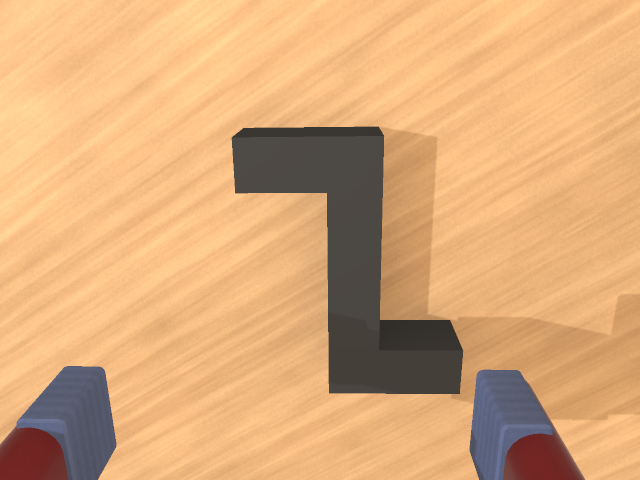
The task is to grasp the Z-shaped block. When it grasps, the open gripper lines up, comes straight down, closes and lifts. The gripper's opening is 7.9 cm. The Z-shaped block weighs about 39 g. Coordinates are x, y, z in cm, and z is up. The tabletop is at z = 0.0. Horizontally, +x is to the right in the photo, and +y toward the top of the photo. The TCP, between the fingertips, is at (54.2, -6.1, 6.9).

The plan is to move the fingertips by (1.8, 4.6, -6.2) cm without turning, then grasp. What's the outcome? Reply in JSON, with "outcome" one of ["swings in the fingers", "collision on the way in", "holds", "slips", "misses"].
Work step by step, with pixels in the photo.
Open fingertips: (232, 153) and (497, 152)
Their height above the table: 0.7 cm
Way in: clear.
The fingers overlap it by 1.3 cm from their tips.
Width at the pads: 4.3 cm
Once gripped, the pads press on it head-on.
Weight: about 39 g
Center of mass: (353, 262), 3.6 cm horizontally from the middle of where it's gripped
The pads can hold that.
Answer: {"outcome": "holds"}

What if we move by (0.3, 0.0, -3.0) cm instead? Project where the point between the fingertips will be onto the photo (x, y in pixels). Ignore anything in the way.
(309, 341)

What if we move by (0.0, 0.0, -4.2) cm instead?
(301, 321)

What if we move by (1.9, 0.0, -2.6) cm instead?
(371, 349)

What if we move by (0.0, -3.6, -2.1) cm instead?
(298, 473)

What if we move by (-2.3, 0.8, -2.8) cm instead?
(212, 318)

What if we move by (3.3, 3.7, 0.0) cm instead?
(453, 251)
